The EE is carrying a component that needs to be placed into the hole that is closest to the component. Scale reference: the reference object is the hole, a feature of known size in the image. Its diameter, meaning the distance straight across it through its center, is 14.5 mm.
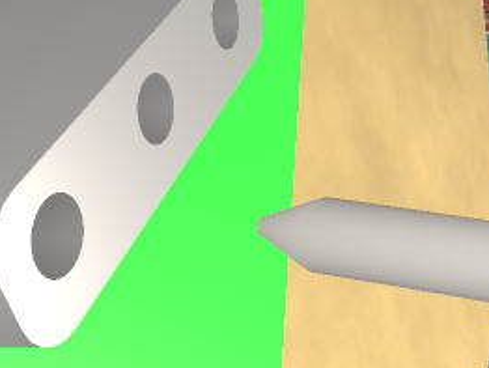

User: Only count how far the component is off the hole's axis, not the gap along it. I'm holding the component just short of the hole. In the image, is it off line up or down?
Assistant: up

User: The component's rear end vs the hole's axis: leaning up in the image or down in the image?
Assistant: Down

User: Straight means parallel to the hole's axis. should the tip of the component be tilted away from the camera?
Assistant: no

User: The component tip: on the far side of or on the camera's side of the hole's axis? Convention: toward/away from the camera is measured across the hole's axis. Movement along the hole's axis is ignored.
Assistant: Far side

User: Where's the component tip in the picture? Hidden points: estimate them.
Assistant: x=263, y=225

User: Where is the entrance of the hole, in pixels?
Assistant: x=58, y=235

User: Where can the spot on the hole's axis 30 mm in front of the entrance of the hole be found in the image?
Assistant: x=238, y=235

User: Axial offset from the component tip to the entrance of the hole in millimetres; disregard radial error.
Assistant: 33 mm

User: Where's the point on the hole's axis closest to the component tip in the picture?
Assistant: x=253, y=235

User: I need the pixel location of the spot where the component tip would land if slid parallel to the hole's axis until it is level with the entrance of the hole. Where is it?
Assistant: x=72, y=225
